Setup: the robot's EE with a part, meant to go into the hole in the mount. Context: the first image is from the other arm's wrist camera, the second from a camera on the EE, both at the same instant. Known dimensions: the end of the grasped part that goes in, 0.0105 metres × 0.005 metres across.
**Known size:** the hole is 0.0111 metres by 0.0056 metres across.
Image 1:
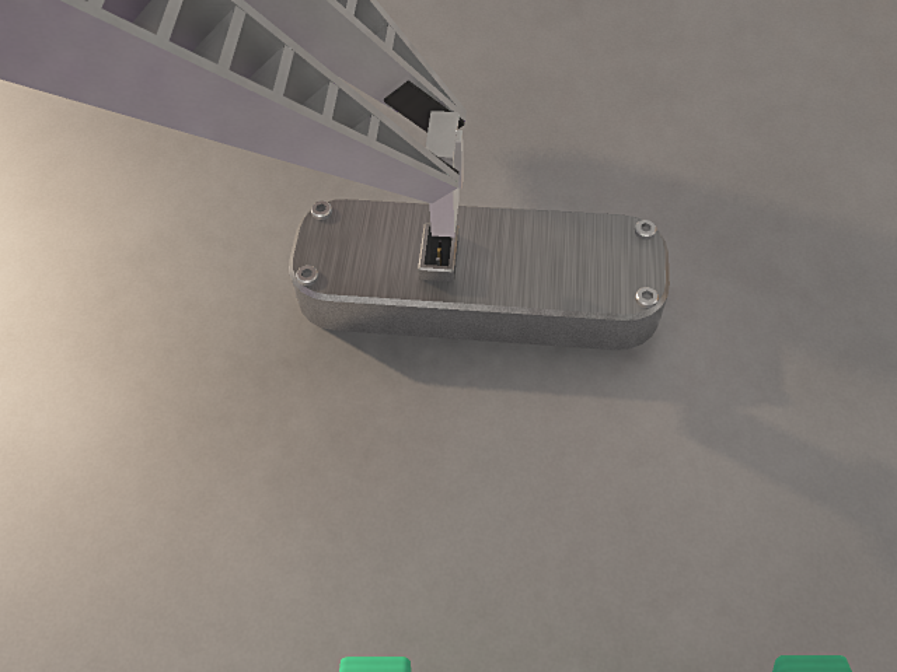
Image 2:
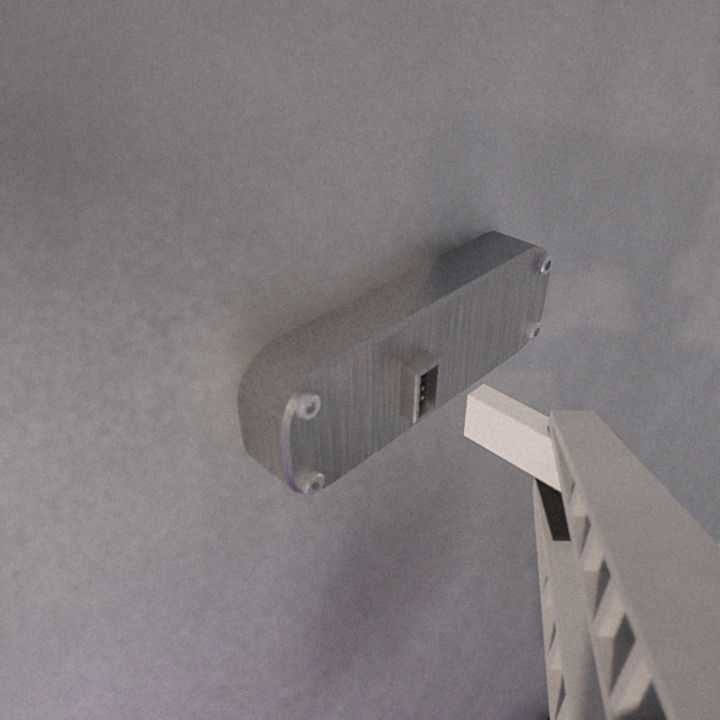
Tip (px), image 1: (445, 218)
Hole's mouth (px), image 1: (438, 245)
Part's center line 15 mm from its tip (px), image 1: (443, 172)
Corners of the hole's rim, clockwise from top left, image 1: (429, 226), (453, 227), (448, 266), (423, 264)
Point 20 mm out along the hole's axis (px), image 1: (435, 188)
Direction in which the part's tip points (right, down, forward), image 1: [0.02, 0.52, 0.85]
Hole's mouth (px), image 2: (428, 391)
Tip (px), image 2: (472, 409)
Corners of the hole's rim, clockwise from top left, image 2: (420, 376), (438, 364), (435, 406), (418, 418)
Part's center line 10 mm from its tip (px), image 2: (513, 431)
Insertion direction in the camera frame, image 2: [-0.71, -0.40, 0.58]
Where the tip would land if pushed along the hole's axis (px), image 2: (433, 387)
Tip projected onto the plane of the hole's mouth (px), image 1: (446, 246)
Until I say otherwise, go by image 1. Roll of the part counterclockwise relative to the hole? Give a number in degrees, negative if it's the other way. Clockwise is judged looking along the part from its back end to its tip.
0
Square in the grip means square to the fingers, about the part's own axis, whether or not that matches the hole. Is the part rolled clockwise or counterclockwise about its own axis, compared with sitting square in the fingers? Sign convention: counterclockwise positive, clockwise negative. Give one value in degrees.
0
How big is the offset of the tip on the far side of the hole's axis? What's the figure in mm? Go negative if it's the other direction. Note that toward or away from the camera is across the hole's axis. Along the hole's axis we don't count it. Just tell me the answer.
0
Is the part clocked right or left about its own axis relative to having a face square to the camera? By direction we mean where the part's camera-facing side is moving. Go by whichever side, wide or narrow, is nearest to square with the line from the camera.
Left
